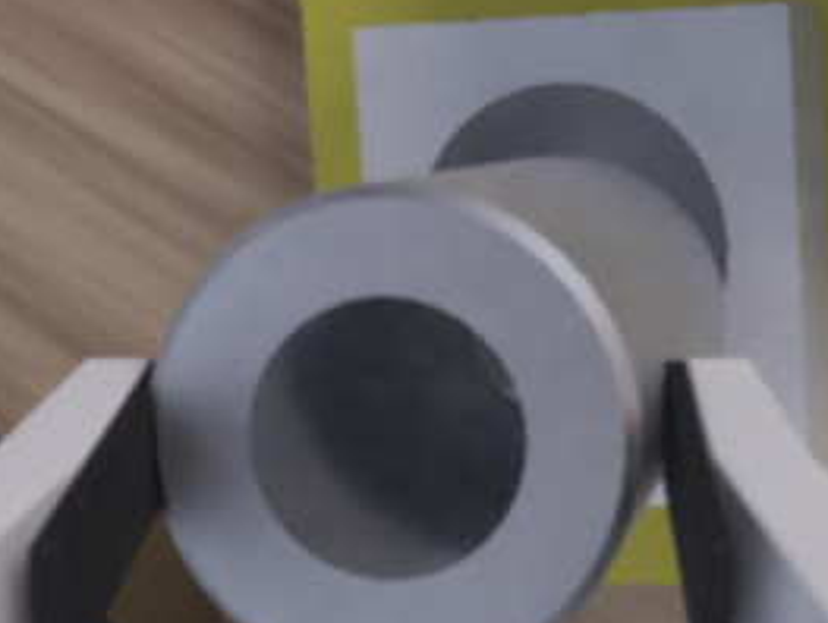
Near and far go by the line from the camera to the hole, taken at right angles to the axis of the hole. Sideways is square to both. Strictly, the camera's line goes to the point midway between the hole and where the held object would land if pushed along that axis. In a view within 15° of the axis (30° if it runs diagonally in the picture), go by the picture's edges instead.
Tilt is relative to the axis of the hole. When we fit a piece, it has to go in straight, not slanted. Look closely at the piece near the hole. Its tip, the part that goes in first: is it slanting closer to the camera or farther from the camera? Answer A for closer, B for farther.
B
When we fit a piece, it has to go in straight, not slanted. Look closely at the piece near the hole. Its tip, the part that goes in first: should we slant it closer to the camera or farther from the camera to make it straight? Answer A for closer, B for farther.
A
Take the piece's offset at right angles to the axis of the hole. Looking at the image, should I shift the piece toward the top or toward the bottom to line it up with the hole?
Shift it toward the top of the image.
